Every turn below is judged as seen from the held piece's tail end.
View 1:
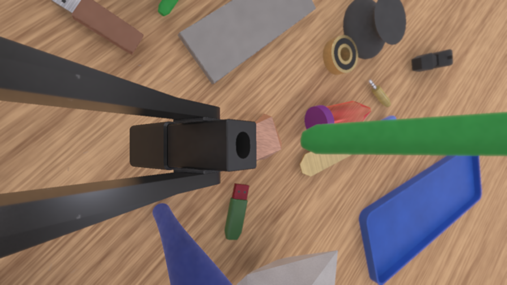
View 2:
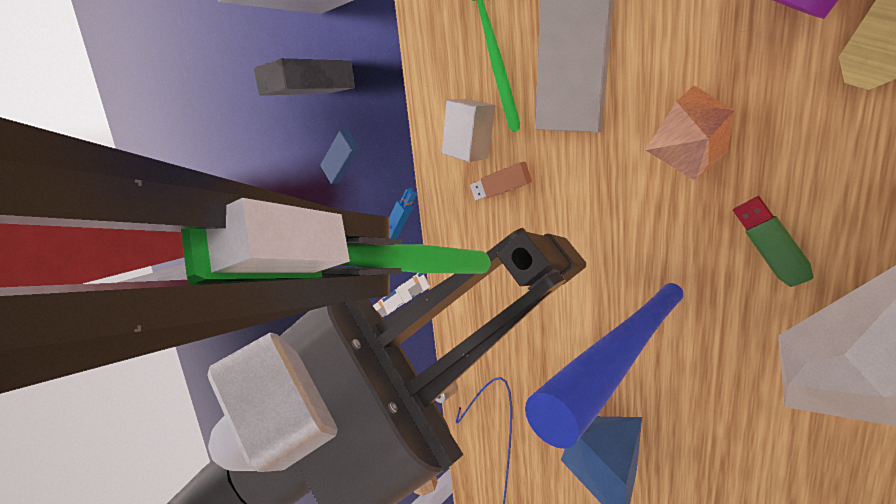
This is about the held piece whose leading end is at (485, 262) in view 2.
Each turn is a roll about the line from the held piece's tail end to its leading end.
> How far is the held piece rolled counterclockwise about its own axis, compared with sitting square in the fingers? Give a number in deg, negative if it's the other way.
+14
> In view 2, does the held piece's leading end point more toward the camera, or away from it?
Away
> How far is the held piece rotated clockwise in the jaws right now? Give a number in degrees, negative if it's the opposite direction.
-14
